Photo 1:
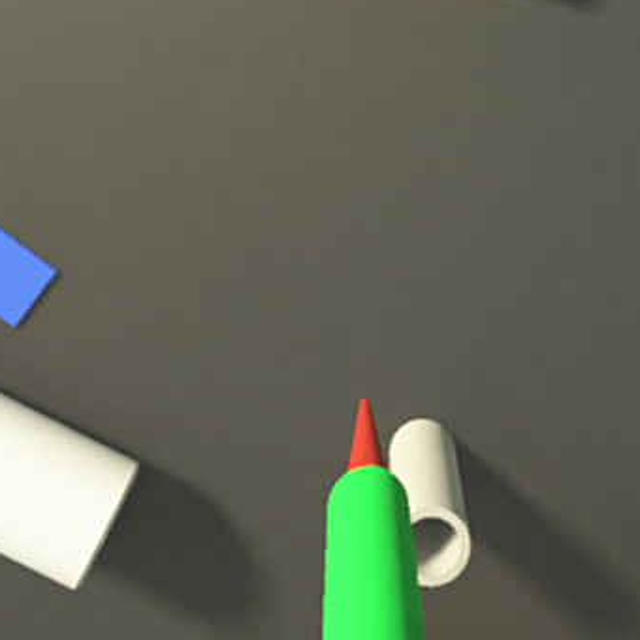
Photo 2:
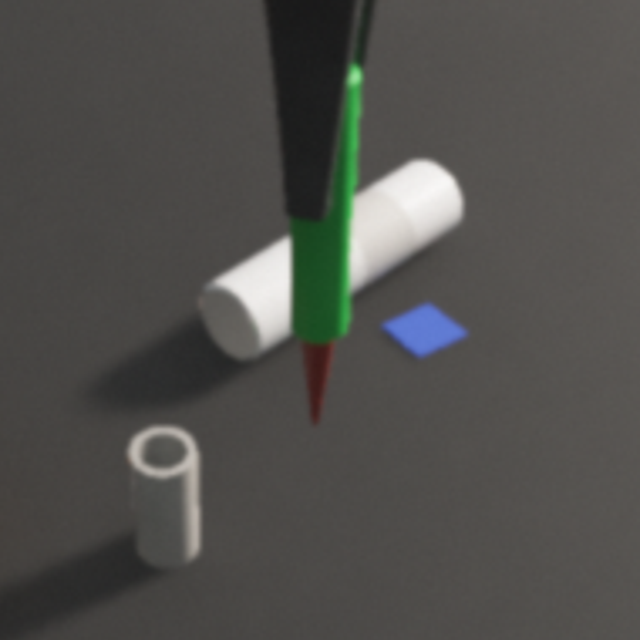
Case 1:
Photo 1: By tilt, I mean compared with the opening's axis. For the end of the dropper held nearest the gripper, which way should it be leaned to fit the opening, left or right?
left
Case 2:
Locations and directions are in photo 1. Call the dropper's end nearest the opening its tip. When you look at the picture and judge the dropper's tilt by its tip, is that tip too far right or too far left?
The tip is too far left.
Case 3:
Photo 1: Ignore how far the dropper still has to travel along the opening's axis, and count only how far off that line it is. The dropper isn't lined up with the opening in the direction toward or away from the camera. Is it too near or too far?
Too near
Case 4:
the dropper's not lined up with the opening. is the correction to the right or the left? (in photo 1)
to the right
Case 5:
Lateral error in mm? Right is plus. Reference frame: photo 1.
-12 mm
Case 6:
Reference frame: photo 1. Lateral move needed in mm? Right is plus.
12 mm
